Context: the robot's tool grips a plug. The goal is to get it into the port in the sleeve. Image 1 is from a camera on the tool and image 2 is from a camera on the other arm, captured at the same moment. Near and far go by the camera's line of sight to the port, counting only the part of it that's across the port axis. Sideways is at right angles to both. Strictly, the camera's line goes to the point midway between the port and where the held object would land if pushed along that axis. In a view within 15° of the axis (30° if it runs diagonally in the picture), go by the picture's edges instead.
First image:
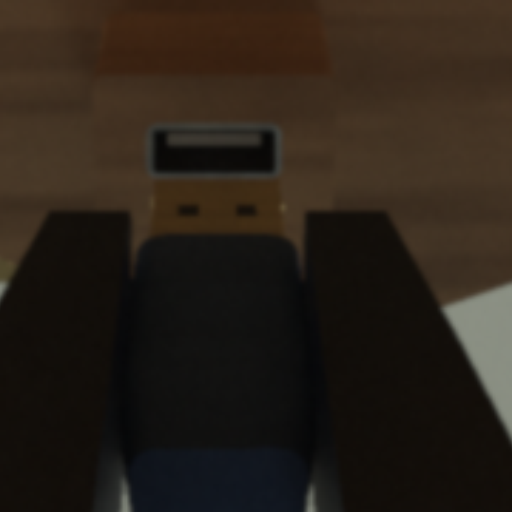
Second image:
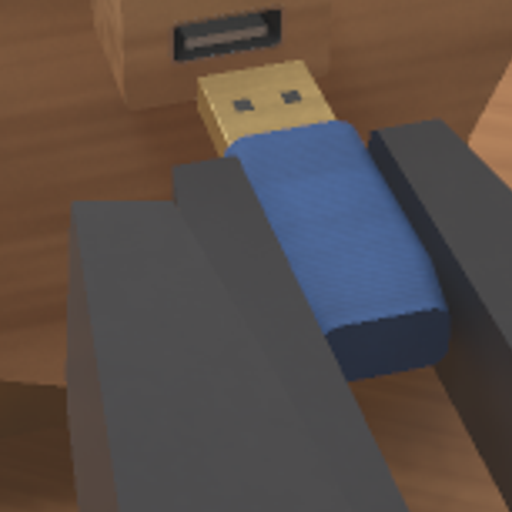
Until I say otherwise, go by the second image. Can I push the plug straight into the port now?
Yes. It's lined up and straight, so push it straight in.

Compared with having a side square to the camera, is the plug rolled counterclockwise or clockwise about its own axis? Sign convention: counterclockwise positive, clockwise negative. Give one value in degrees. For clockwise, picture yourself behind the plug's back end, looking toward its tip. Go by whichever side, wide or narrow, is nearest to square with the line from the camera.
-21
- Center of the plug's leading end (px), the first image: [217, 197]
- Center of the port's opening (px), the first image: [213, 151]
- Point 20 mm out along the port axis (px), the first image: [213, 269]
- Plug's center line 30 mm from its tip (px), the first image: [218, 423]
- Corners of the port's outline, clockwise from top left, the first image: [151, 128], [276, 128], [275, 173], [152, 173]
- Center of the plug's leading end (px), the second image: [249, 83]
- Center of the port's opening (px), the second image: [227, 35]
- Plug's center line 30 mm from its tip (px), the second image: [355, 290]
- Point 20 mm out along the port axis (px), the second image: [289, 154]
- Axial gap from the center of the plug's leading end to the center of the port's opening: 8 mm
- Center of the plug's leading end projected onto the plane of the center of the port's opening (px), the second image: [225, 35]
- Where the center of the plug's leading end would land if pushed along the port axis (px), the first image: [217, 151]

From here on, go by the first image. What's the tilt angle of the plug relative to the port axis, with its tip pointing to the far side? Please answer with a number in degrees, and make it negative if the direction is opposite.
0

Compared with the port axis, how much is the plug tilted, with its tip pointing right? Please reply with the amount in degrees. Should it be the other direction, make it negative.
0
